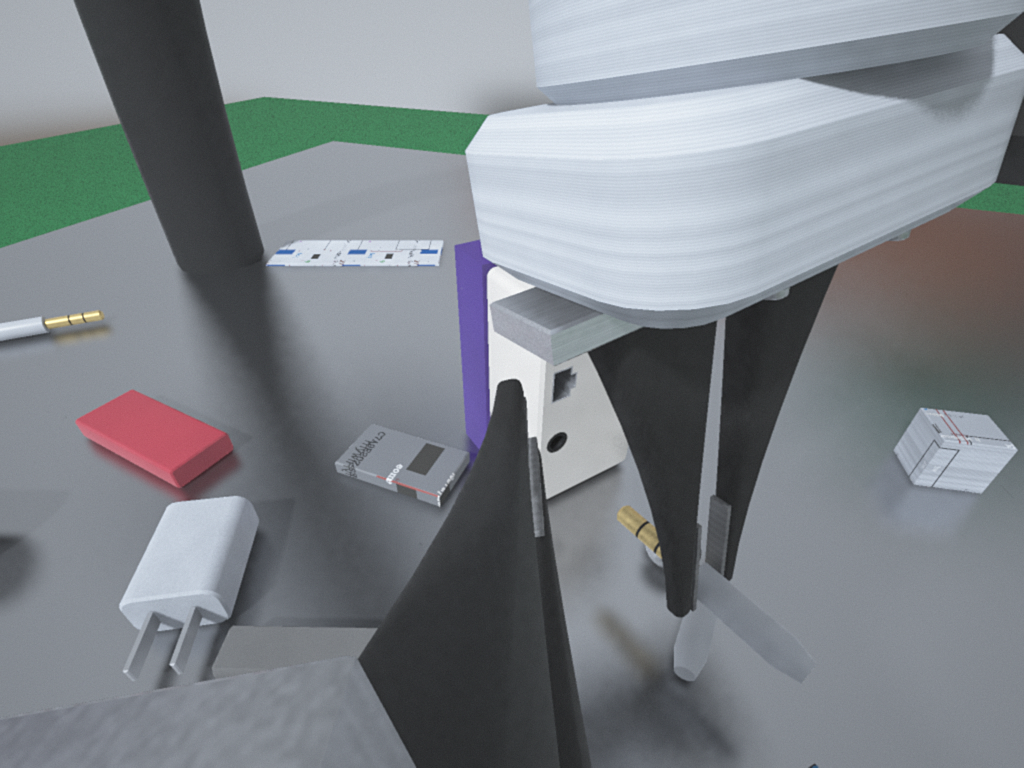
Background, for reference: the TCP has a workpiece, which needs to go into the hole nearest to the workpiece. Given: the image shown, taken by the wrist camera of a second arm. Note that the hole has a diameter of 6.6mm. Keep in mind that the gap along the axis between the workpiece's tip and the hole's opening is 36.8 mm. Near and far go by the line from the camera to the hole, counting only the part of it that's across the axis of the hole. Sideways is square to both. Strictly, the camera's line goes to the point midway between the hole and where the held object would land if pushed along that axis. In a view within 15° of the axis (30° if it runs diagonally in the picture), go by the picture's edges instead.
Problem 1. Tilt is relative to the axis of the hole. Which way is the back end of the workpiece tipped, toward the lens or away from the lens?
Away from the lens
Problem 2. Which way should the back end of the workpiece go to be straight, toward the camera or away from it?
Toward the camera, by 3°.
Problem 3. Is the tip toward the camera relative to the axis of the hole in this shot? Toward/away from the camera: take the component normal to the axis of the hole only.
no
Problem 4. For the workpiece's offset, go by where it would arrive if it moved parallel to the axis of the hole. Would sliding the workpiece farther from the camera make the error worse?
Yes
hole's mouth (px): (557, 442)
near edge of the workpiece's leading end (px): (619, 509)
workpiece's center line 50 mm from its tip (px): (756, 628)
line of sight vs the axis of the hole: 56 degrees
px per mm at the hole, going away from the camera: 1.5
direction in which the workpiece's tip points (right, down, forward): [-0.60, -0.49, 0.63]
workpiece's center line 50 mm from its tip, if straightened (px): (747, 637)
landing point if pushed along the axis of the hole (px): (556, 446)
